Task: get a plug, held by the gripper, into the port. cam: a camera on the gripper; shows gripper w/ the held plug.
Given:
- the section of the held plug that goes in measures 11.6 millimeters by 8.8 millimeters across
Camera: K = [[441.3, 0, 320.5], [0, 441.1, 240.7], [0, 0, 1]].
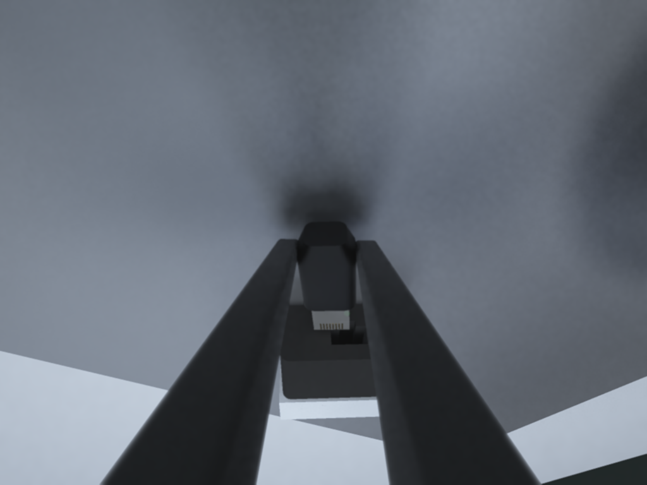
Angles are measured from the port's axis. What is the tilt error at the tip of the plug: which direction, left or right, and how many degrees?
Right, 5°
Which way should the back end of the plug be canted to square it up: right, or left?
It should be canted right.
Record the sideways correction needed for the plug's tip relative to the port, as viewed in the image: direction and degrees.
Left, 5°
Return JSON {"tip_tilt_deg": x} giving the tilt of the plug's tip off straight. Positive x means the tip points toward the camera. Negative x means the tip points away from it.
{"tip_tilt_deg": -3}
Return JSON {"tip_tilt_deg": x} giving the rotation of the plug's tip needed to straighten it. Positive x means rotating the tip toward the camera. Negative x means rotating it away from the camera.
{"tip_tilt_deg": 3}
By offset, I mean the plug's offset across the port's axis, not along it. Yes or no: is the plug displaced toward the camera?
No
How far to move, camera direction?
4 mm toward the camera.
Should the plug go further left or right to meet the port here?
right
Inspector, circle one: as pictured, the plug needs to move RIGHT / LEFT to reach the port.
Right
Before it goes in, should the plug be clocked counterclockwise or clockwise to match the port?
counterclockwise
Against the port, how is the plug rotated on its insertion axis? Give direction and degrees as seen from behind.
Clockwise 4°
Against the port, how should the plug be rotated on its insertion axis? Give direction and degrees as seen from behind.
Anticlockwise 4°
